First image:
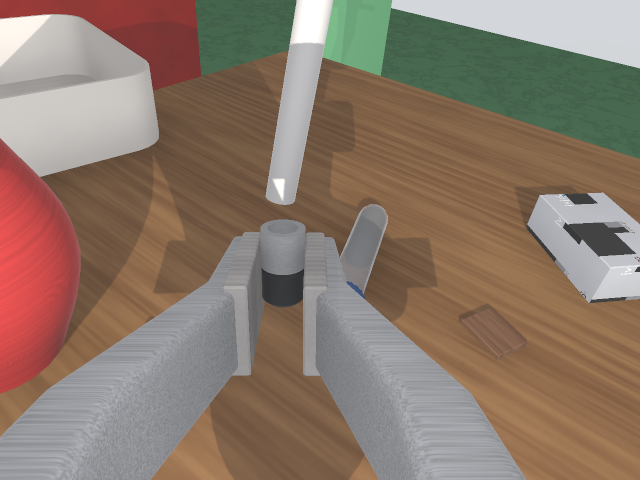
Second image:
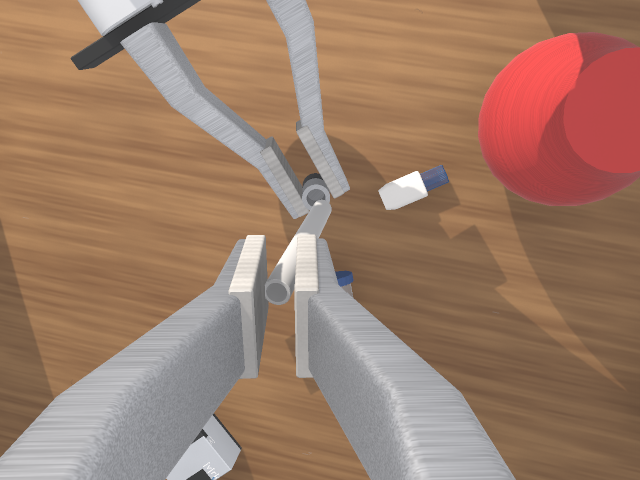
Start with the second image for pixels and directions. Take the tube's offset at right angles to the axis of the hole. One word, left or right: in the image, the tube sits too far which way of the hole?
right
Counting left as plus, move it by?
2.4 mm
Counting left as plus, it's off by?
-2.4 mm
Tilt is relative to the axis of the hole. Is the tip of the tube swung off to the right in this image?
Yes.
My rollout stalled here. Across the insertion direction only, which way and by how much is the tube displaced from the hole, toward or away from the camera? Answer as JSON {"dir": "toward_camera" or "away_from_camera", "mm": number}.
{"dir": "away_from_camera", "mm": 2.9}
